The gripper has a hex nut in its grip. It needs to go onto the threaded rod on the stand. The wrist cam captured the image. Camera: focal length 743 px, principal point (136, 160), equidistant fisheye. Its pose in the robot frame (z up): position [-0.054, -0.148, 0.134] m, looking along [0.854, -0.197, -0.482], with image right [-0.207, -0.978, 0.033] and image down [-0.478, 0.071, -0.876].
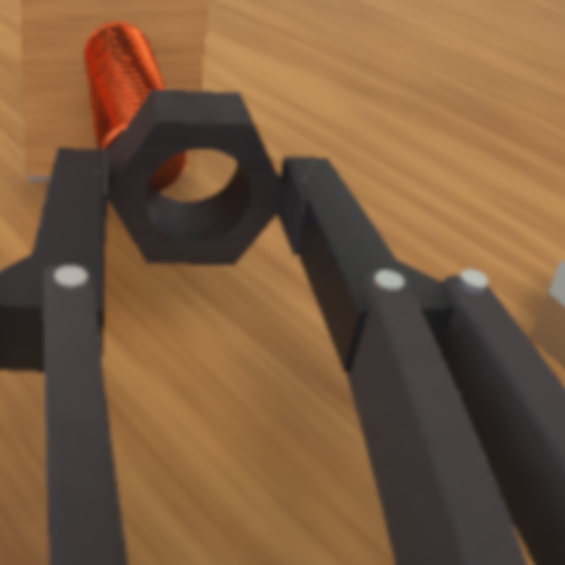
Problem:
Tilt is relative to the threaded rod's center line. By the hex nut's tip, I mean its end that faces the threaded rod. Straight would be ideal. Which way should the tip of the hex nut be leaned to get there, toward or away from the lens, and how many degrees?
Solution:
Toward the lens, 4°

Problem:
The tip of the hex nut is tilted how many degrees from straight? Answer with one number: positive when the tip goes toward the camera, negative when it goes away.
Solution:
-4°

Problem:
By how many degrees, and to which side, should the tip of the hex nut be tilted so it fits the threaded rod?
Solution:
3° to the left

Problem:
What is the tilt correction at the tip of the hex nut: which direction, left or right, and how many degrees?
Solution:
Left, 3°

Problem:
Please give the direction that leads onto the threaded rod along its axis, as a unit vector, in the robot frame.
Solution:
[1.00, -0.10, 0.00]

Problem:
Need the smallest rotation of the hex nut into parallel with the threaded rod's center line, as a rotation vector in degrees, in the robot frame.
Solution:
[0, -3, 4]

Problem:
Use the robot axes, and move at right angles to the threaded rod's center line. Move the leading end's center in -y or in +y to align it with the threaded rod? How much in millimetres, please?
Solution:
+y, 9.8 mm

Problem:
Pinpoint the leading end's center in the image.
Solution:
(189, 159)

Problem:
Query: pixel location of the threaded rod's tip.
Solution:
(143, 160)

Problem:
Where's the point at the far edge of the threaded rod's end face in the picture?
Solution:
(154, 193)

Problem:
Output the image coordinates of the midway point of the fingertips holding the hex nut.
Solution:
(193, 179)

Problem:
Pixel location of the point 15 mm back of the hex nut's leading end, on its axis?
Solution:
(197, 192)

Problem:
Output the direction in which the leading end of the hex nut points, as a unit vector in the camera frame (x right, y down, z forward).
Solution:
[-0.04, -0.44, 0.90]

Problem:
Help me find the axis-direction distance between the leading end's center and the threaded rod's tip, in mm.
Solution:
1.5 mm

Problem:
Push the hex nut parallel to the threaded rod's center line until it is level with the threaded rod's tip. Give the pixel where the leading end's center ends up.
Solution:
(188, 155)

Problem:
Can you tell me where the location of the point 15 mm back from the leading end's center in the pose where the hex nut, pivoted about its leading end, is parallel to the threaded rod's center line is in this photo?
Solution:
(202, 195)

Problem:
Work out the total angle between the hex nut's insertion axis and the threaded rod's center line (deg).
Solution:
5°
